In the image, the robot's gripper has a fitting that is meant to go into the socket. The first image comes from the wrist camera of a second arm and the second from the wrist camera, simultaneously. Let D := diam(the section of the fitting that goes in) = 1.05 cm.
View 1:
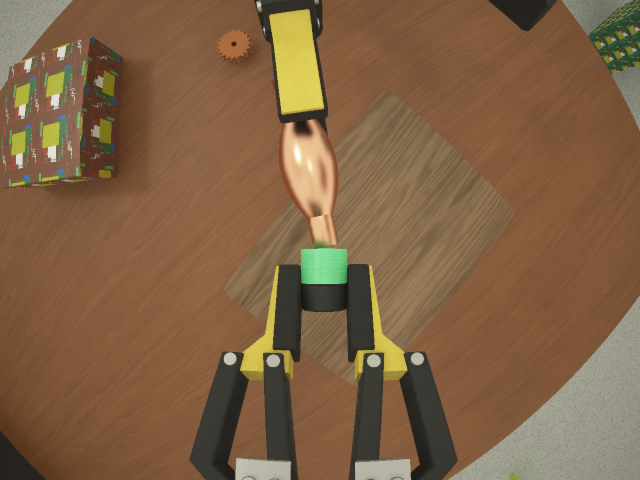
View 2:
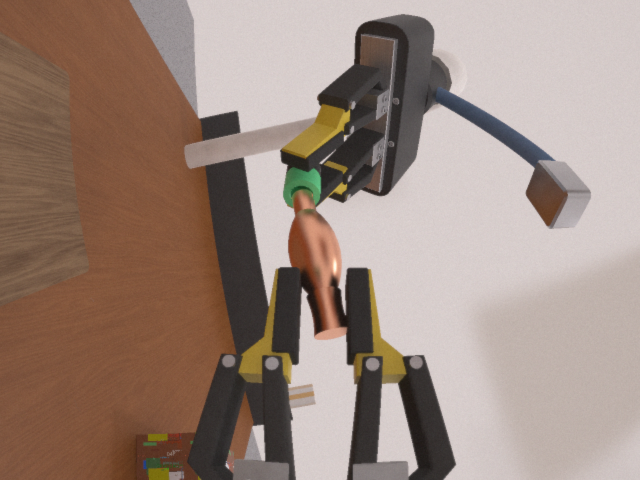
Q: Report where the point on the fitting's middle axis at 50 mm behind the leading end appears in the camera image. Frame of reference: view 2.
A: (322, 288)
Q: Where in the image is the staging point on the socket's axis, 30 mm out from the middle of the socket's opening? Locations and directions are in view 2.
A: (297, 238)
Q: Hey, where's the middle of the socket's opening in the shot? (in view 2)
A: (301, 195)
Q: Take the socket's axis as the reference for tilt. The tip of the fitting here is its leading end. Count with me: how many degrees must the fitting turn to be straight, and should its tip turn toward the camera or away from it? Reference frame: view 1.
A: 12 degrees, toward the camera.
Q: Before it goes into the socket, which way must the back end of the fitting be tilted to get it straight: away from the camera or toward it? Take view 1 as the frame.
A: The back end must be tilted 12° away from the camera.
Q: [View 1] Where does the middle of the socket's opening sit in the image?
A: (323, 249)
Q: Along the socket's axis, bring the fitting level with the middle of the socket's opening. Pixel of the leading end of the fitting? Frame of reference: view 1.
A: (326, 249)
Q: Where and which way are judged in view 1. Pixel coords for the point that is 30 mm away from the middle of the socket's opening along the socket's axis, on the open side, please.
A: (323, 176)
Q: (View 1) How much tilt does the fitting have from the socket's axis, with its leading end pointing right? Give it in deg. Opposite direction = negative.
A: 12
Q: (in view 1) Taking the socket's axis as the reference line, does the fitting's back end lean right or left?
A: left
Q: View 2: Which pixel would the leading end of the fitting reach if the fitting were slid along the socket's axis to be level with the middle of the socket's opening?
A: (302, 193)
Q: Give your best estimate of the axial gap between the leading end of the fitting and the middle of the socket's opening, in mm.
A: 2 mm
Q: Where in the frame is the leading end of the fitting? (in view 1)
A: (326, 245)
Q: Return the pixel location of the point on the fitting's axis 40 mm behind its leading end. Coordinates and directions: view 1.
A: (304, 147)
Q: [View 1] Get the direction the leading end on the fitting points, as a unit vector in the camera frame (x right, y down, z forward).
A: [0.21, 0.97, 0.14]
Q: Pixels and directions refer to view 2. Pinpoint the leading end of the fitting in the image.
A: (302, 196)
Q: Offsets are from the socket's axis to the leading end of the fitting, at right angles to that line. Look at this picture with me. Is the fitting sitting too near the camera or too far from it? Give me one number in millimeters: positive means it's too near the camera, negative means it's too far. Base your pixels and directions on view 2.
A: +1 mm
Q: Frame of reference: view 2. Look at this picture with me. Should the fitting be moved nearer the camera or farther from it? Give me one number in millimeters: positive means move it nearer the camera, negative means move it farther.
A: -1 mm
